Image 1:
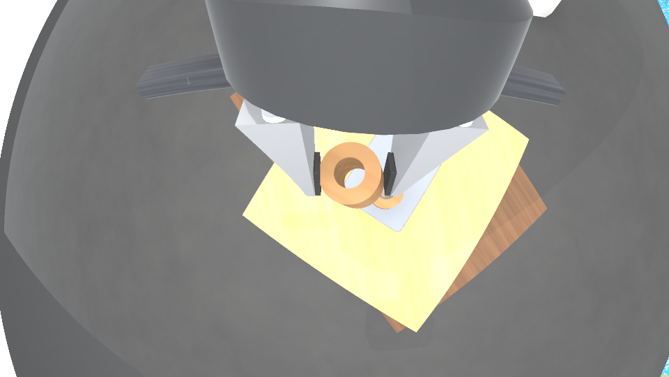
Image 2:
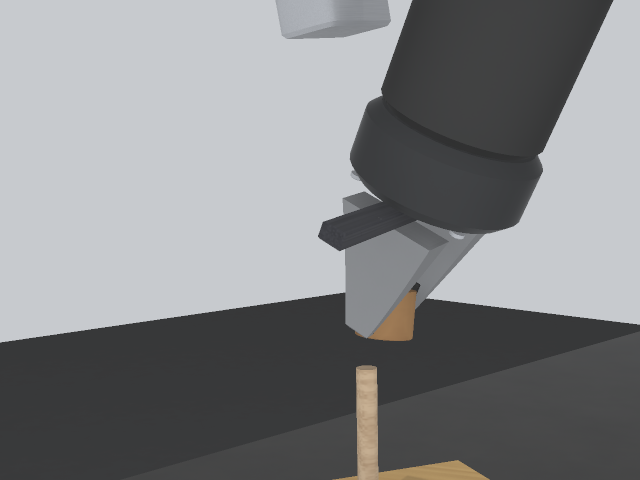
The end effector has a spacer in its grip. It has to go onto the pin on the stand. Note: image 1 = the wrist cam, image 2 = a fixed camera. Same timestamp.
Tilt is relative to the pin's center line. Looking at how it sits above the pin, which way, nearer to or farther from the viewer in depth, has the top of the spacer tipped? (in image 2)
Away from the viewer
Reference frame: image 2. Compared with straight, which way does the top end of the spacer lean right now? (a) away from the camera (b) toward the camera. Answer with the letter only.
a
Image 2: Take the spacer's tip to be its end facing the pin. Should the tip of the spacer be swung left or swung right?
It should be swung right.
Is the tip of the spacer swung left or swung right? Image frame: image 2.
It's swung left.
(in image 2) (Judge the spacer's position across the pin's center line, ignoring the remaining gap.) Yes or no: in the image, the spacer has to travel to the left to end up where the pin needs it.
Yes
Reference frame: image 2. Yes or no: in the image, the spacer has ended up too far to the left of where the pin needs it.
No
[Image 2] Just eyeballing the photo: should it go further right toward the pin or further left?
It should go further left.
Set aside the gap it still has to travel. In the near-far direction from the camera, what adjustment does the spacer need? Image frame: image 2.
Move it nearer the camera.
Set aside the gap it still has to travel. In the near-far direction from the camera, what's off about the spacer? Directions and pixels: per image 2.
It's too far from the camera.
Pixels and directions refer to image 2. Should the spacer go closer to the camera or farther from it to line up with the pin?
Closer
